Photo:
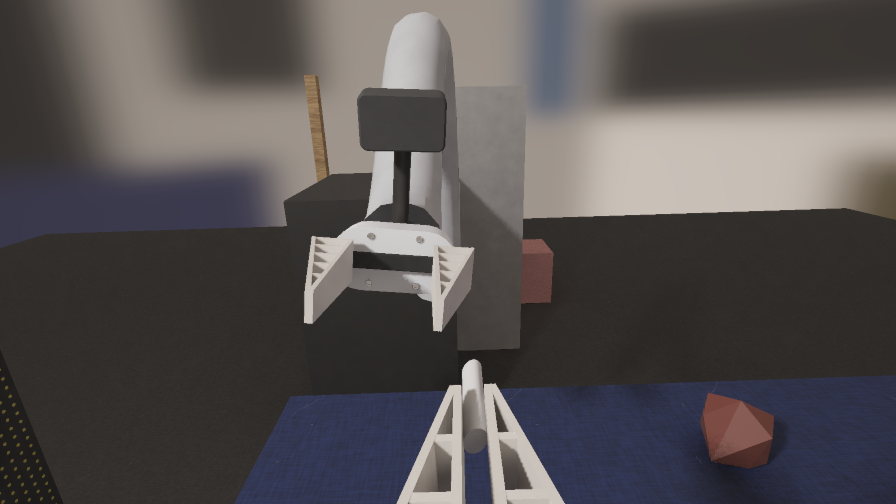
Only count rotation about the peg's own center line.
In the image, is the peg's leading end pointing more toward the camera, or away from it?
Away
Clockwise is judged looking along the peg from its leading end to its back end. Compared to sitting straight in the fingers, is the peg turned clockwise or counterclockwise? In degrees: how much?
Counterclockwise, 23°
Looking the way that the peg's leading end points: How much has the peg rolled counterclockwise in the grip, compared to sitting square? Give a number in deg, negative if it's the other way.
-23
